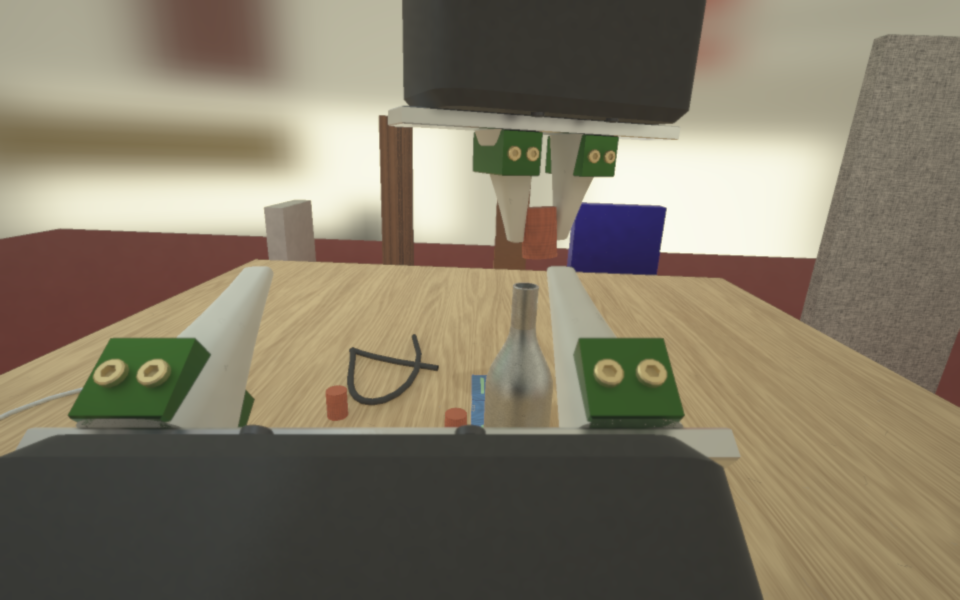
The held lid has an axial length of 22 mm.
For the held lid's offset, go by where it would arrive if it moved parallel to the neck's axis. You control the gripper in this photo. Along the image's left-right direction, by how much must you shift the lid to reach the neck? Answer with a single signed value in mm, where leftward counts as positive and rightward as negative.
+5.1 mm
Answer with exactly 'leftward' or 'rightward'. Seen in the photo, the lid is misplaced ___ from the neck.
rightward
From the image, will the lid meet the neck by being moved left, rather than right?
Yes
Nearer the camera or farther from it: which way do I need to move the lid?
Nearer the camera.
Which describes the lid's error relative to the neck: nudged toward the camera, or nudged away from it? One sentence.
It's nudged away from the camera.
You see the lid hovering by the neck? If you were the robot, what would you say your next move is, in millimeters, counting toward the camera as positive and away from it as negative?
+16.7 mm
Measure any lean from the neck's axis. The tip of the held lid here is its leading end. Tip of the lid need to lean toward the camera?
No
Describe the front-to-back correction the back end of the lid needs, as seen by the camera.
Leaning toward the camera
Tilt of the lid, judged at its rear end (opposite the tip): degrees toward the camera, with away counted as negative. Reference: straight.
-3°
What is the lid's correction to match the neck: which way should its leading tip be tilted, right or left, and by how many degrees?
Left, 6 degrees
